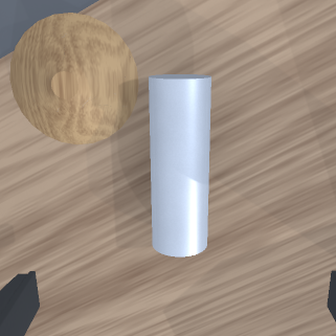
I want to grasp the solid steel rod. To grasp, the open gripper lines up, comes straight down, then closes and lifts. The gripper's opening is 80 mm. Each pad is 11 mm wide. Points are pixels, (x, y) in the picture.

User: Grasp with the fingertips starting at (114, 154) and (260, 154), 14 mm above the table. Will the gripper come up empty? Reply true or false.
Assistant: false
